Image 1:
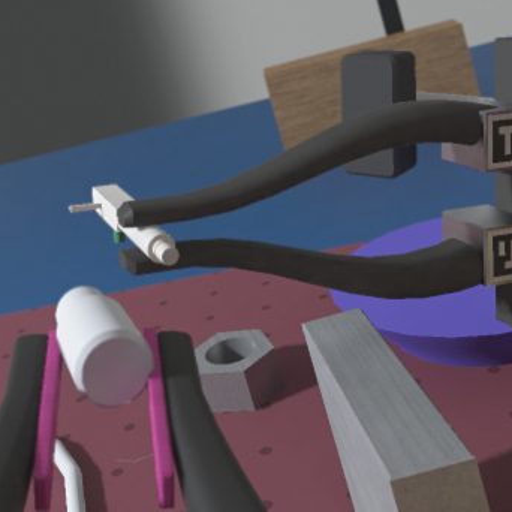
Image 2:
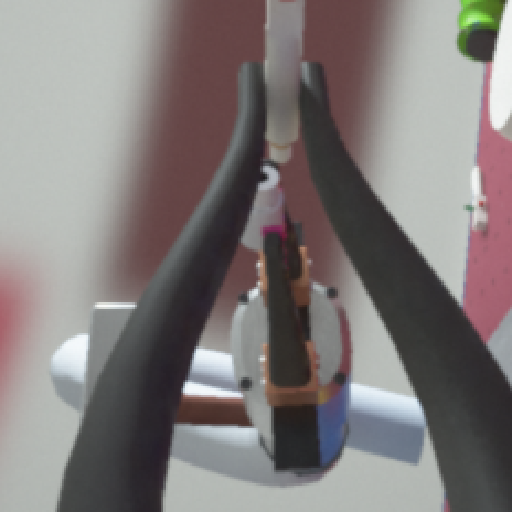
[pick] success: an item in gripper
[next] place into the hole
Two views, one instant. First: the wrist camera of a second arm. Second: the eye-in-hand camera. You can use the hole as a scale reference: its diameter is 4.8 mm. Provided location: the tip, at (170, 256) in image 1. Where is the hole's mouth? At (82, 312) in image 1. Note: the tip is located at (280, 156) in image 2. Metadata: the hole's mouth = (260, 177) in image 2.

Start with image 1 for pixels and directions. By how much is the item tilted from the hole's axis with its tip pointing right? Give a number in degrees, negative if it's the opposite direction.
1.0

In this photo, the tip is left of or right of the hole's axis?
right

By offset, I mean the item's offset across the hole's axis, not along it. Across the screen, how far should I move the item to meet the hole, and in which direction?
29.0 mm to the left

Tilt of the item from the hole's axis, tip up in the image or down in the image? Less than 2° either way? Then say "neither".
neither
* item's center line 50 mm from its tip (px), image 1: (112, 203)
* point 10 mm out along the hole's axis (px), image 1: (71, 293)
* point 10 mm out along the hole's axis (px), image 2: (260, 150)
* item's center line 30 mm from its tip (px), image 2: (284, 40)
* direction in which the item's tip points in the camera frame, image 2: [0.00, 0.83, 0.56]
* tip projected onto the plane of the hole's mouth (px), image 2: (278, 257)
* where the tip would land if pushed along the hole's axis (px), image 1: (225, 311)

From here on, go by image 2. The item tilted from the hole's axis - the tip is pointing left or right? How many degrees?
left, 0.6°
